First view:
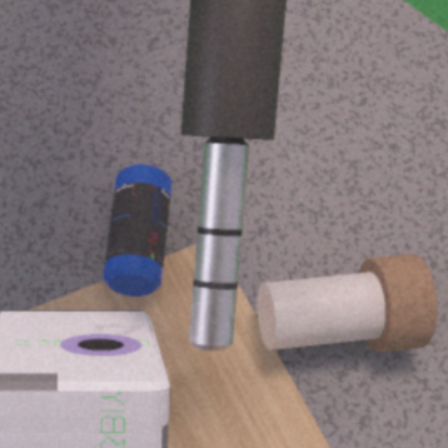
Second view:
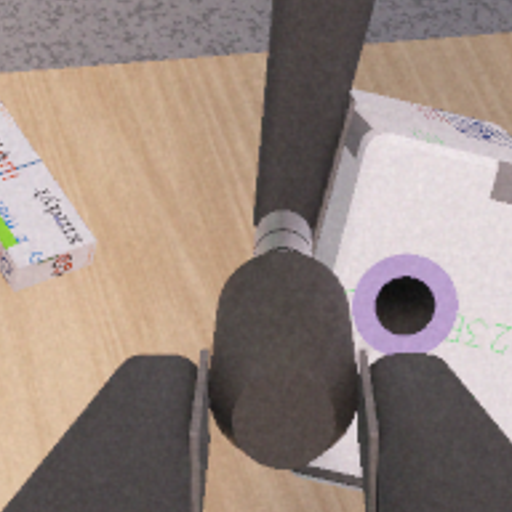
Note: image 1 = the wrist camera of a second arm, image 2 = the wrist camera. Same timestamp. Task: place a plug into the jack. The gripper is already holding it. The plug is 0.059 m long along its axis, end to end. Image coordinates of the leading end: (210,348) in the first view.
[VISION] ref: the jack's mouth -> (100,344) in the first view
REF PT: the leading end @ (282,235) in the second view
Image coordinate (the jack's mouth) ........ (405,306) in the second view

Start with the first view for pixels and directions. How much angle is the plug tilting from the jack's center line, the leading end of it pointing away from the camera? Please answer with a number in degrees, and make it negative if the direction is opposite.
-5
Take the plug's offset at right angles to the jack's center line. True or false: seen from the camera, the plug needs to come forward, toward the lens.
False
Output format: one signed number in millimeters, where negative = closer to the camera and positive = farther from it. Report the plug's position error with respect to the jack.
-3.5
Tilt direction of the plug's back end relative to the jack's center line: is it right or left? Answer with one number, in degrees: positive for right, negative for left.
3
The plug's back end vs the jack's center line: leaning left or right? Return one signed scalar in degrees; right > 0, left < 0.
3
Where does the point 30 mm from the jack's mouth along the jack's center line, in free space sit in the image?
(102,141)
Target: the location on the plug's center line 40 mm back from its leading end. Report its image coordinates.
(233,63)
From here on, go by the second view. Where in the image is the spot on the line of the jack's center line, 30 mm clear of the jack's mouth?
(447,375)
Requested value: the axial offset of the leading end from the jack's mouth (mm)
0.9 mm
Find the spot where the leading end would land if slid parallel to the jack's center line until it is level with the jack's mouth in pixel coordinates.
(282,234)
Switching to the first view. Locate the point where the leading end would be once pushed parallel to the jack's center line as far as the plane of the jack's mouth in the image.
(210,353)
